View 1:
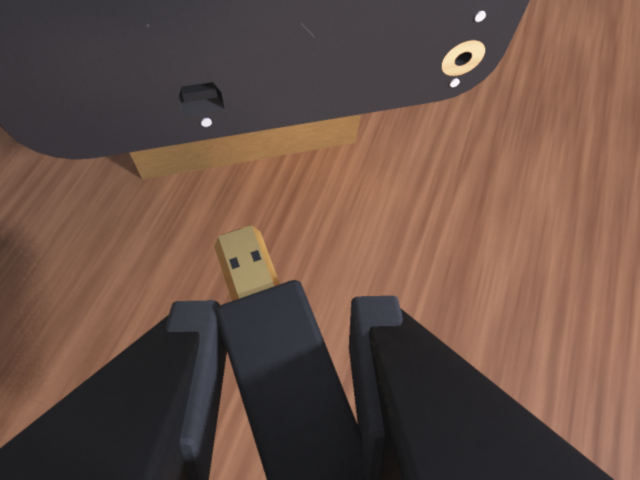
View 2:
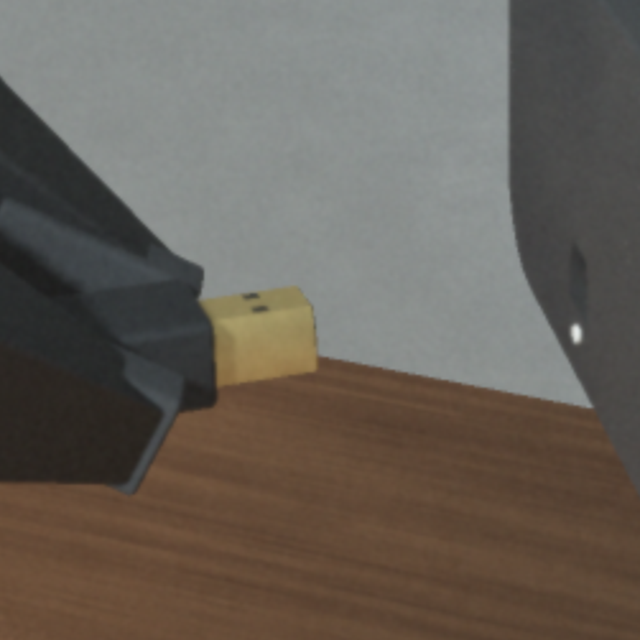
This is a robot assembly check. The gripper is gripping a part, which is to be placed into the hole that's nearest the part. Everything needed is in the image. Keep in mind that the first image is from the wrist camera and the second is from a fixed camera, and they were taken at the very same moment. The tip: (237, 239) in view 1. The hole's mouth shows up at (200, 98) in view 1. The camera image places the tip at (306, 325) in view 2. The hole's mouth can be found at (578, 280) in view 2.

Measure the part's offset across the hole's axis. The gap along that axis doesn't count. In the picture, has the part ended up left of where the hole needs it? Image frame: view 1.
No
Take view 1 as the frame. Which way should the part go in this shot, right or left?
It should go left.
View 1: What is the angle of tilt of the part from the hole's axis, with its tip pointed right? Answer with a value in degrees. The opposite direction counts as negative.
-7
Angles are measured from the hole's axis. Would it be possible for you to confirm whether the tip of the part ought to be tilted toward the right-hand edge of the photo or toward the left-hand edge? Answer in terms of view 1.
It ought to be tilted toward the right-hand edge.
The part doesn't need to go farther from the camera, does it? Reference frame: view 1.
No, it doesn't.
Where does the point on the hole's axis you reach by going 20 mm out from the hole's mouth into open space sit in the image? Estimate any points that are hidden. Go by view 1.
(216, 184)
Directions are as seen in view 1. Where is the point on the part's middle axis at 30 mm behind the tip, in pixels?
(299, 414)
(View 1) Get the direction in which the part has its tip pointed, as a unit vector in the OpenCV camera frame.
[-0.36, -0.84, 0.41]
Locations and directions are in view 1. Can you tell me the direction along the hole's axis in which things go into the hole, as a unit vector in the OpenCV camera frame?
[-0.24, -0.87, 0.43]
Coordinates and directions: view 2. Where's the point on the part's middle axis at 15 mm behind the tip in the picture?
(174, 345)
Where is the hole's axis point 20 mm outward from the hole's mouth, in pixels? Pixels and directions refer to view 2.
(399, 297)
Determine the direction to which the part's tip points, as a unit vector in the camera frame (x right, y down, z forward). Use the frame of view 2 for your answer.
[0.97, -0.14, 0.19]
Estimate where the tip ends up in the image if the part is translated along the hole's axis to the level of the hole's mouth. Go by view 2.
(582, 300)
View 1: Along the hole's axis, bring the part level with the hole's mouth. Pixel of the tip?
(210, 103)
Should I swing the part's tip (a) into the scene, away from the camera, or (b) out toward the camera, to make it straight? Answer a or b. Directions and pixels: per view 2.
b
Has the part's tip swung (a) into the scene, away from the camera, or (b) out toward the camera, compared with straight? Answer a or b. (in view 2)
a
